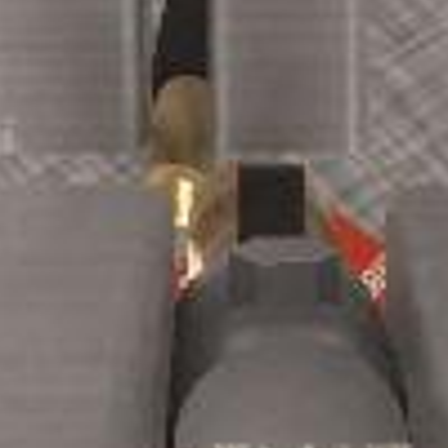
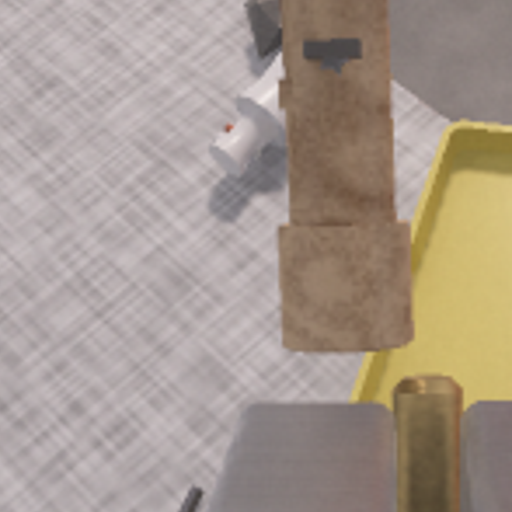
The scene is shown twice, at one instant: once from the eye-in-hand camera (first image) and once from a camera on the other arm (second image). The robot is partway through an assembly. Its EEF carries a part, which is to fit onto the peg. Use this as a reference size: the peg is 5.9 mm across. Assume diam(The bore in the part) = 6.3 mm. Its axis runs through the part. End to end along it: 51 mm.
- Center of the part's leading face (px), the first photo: [257, 223]
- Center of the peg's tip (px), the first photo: [174, 203]
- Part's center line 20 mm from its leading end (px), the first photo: [268, 293]
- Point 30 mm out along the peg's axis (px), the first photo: [160, 321]
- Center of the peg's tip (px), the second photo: [426, 377]
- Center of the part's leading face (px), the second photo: [348, 345]
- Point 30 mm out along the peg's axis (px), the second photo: [424, 5]
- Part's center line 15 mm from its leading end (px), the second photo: [340, 161]
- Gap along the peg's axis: 2.6 mm
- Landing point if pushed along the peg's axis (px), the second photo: [348, 376]
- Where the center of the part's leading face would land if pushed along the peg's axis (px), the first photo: [257, 214]
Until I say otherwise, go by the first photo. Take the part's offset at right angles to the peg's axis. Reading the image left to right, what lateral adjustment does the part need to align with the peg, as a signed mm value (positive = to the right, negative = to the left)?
-6.4 mm
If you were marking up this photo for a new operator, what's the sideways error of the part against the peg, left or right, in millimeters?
Right, 6.4 mm
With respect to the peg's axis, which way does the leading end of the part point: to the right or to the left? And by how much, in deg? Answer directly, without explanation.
2 deg left
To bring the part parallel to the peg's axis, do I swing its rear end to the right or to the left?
Left
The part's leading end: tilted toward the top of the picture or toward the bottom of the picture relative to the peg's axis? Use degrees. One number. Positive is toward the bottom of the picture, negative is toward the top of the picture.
1
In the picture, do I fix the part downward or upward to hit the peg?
Fix it upward in the picture.
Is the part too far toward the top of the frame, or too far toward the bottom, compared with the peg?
Too far toward the bottom
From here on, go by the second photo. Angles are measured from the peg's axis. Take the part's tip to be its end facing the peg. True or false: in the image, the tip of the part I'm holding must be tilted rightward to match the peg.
False
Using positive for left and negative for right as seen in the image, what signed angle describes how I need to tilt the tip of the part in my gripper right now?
2°
